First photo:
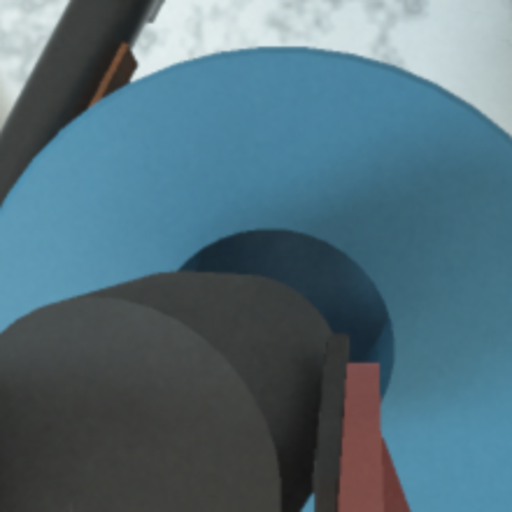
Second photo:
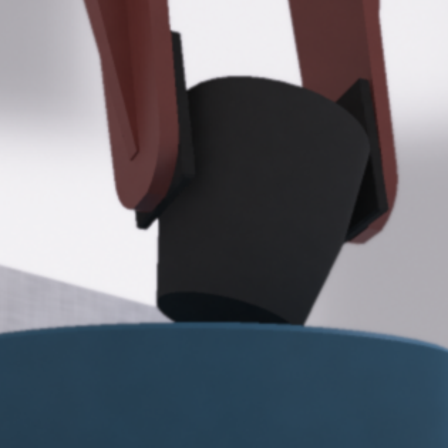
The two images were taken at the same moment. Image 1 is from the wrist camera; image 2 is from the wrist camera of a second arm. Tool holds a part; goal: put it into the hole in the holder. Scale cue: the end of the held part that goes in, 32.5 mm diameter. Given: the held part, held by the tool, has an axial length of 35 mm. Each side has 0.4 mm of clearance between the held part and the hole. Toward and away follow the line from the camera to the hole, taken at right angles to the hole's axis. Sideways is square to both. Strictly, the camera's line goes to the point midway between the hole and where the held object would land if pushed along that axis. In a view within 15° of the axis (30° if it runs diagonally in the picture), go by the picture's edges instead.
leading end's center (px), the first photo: (250, 369)
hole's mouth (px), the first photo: (271, 349)
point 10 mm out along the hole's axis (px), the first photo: (263, 371)
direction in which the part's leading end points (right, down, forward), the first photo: [0.26, -0.16, 0.95]
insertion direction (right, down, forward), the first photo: [0.00, -0.17, 0.99]
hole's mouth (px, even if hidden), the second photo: (217, 366)
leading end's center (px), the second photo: (226, 320)
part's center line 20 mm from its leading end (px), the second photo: (253, 212)
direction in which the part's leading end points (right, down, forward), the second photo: [-0.23, 0.96, -0.17]
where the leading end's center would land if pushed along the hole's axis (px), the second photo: (227, 367)
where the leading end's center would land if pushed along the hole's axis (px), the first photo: (257, 352)

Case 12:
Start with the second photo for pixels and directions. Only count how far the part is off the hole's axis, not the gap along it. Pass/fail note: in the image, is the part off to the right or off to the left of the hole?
Off to the right

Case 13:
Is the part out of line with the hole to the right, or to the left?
right

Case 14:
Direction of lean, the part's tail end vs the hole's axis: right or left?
right

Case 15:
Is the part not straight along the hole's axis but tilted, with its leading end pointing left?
yes

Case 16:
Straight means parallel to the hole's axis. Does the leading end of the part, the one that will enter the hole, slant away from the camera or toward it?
toward

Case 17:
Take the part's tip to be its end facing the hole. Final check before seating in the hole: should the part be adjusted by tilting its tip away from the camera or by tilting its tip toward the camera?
It should be adjusted by tilting its tip 7° away from the camera.

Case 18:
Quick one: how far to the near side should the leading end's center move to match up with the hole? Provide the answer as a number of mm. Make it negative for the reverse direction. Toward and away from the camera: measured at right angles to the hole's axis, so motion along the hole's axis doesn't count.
+1.2
